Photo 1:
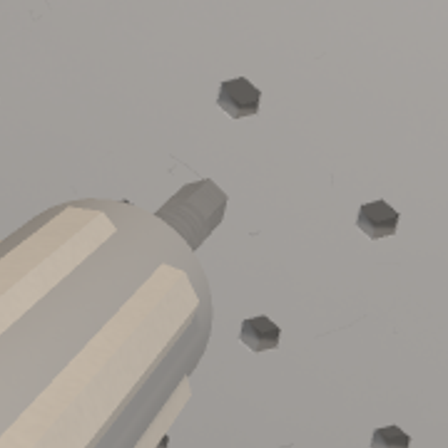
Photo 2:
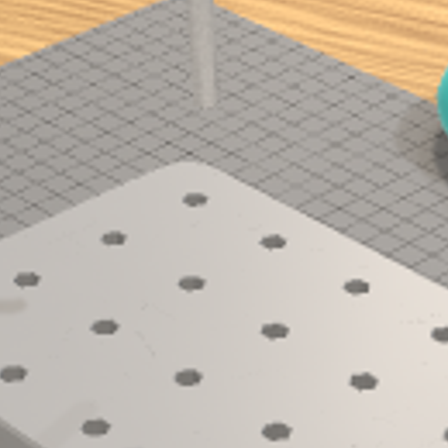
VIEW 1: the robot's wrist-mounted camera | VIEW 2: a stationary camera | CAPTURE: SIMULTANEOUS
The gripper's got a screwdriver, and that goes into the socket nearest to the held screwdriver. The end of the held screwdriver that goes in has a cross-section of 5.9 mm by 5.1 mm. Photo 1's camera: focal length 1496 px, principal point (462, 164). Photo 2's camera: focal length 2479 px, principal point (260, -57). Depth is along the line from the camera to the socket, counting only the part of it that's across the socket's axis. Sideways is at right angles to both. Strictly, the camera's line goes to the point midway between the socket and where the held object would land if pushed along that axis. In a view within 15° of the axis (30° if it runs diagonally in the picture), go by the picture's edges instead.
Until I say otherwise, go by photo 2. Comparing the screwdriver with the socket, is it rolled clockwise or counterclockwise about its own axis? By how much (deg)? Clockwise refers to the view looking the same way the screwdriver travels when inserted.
0 deg
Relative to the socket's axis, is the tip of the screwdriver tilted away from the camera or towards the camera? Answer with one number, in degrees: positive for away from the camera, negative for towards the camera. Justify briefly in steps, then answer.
Tip at (206, 104)
20 mm back along its center line: (201, 19)
If it were straight, that would be at (206, 23)
The difference has a component of 4.9 px away from the camera
At about 2.02 px/mm, that's 4.9 / 2.02 = 2.4 mm
Its tail end leans asin(2.4 / 20) = 7° that way, so its tip points towards the camera
Final answer: -7
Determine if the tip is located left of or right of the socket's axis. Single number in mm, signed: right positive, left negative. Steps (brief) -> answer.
Tip at (206, 104), socket at (191, 283)
Gap along the axis ≈ 45.0 mm
Pushed straight in, it lands at (206, 278)
Its miss has a component of 14.8 px right
Scale that way ≈ 4.37 px/mm
Offset = 14.8 / 4.37 = 3.4 mm
Final answer: 3.4
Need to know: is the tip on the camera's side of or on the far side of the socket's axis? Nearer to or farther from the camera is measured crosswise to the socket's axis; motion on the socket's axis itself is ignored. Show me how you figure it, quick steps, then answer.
Photo 2: tip at (206, 104), socket at (191, 283)
Photo 1: tip at (204, 201), socket at (238, 99)
Let g be the gap along the axis, d the offset away from photo 2's camera, and s the offset to the right in photo 2
s ≈ 3.4 mm
In photo 2 it looks 39.1 mm out along the axis: 0.85 g + 0.53 d = 39.1
In photo 1 it looks 12.2 mm out along the axis: 0.34 g - 0.8 d - 0.49 s = 12.2
Solving: g = 44.9 mm, d = 1.8 mm
Final answer: far side
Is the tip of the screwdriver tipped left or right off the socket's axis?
right
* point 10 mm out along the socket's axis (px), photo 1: (226, 121)
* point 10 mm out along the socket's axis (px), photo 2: (191, 245)
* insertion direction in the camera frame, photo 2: [-0.01, 0.91, 0.41]
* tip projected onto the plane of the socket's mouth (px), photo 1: (260, 85)
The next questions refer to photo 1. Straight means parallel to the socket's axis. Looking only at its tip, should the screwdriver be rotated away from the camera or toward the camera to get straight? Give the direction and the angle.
Toward the camera, 4°
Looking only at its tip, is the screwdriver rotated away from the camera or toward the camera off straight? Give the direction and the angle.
Away from the camera, 4°
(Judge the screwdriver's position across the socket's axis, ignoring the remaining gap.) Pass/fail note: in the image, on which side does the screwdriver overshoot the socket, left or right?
Right
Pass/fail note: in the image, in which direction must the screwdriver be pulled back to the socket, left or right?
Left
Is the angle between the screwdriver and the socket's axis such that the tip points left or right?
right
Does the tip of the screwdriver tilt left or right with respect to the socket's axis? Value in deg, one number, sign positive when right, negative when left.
7
